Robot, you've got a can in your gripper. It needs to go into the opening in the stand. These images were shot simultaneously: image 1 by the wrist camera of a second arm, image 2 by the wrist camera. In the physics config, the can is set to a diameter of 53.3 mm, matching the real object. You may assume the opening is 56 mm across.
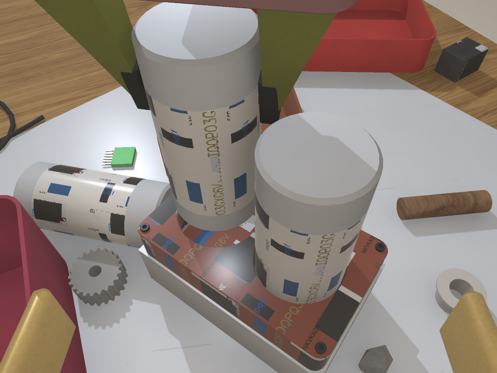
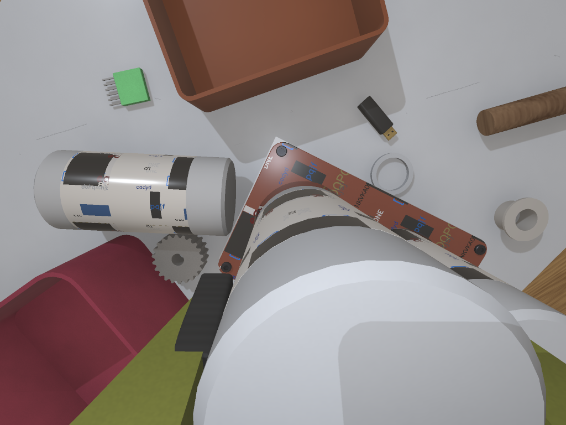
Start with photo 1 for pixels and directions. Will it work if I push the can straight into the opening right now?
Yes. It's lined up and straight, so slide it straight in.
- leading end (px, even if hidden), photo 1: (217, 196)
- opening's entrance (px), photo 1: (219, 210)
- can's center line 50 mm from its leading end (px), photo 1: (210, 139)
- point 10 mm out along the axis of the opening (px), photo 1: (218, 201)
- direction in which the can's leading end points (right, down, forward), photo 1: [0.02, 0.63, 0.78]
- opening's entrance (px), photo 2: (302, 230)
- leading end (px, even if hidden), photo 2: (304, 236)
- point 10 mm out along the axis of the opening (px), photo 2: (303, 235)
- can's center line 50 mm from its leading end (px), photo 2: (317, 273)
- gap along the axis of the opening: 14 mm
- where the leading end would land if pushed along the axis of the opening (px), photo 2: (302, 230)
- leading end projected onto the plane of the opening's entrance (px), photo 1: (219, 210)

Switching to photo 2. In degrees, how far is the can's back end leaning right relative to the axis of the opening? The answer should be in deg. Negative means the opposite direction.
0
